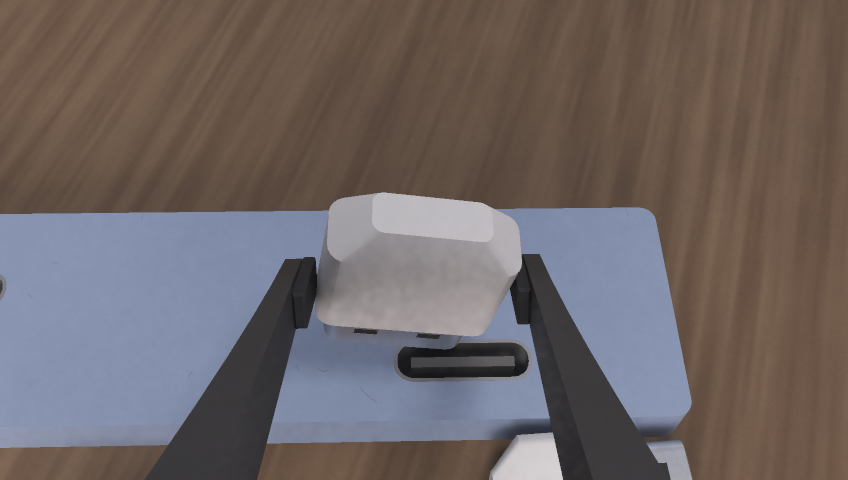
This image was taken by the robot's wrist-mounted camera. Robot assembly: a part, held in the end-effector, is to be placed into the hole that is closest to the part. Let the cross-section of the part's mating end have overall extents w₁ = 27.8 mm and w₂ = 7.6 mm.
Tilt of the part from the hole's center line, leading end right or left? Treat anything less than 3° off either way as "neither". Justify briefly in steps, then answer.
Leading end at (392, 328)
30 mm back along its center line: (421, 250)
If it were straight, that would be at (389, 250)
The difference has a component of 31.3 px right
At about 5.81 px/mm, that's 31.3 / 5.81 = 5.4 mm
Its top leans asin(5.4 / 30) = 10° that way, so its leading end points left
Final answer: Left

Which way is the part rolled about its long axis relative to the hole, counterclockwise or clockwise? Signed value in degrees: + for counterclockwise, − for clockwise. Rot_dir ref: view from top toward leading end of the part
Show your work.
Across its leading end, its midline runs from (323, 323) to (459, 334)
Matched to the hole, that would run from (323, 324) to (459, 333)
So it's rolled about 1° clockwise
Final answer: -1

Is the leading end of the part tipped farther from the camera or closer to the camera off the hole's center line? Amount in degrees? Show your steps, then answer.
If it were straight, the part would be seen about 26° from end-on
It's seen about 28° from end-on
Its top leans 28 - 26 = 2° farther from the camera, so its leading end points closer to the camera
Final answer: Closer, 2°

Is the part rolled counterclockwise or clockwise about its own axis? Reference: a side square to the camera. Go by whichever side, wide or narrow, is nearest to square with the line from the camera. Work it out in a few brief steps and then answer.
Across its leading end, its midline runs from (323, 323) to (459, 334)
Square to the camera, that would run from (328, 305) to (457, 352)
So it's rolled about 18° counterclockwise
Final answer: Counterclockwise

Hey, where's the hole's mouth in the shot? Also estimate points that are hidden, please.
(463, 360)

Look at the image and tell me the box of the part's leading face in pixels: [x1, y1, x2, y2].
[324, 308, 459, 349]

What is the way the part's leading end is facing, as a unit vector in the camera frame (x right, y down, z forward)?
[-0.19, 0.53, 0.82]
